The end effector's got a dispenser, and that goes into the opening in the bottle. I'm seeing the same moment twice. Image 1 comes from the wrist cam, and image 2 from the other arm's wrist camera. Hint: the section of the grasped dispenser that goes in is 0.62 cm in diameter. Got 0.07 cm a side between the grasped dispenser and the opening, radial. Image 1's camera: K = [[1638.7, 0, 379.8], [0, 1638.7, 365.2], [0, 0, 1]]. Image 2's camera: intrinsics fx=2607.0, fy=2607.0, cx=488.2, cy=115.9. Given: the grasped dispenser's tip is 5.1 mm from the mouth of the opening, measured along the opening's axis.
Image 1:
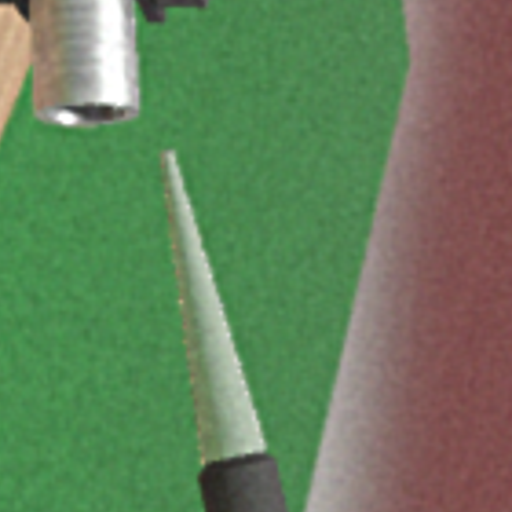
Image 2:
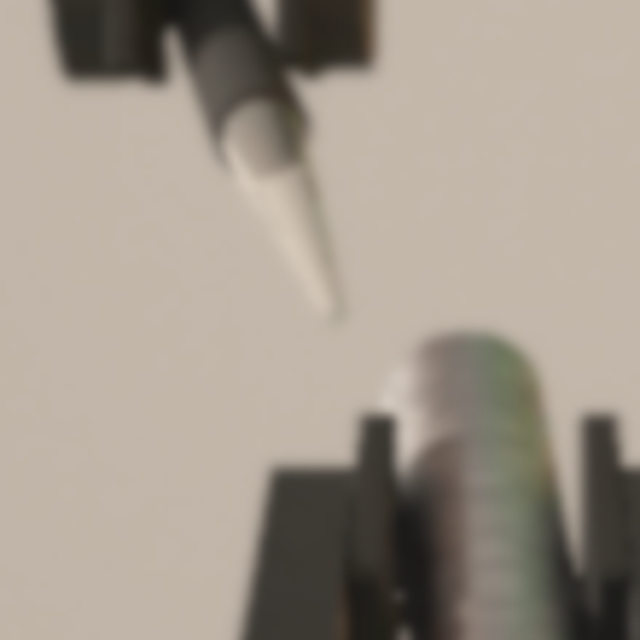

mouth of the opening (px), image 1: [87, 114]
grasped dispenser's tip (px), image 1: [166, 153]
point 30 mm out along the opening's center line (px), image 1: [102, 420]
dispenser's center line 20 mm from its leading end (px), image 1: [211, 357]
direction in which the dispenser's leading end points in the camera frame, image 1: [-0.22, -0.97, 0.06]
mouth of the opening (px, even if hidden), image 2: [463, 399]
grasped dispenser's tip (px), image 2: [337, 316]
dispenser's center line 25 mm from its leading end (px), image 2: [274, 163]
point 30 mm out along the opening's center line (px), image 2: [436, 198]
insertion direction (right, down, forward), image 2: [0.08, 0.40, -0.91]
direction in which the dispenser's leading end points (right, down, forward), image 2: [0.24, 0.38, -0.89]
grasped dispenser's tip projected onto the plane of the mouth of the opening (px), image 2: [338, 354]
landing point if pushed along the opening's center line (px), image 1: [163, 100]
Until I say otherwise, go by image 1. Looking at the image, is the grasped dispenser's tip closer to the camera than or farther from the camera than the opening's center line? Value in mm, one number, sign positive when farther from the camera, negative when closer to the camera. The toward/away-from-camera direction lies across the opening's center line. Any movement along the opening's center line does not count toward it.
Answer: -4.6
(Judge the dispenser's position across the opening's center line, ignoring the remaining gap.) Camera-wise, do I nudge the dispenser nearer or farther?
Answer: farther
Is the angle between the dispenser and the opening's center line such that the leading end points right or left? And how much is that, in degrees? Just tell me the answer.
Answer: 9° left
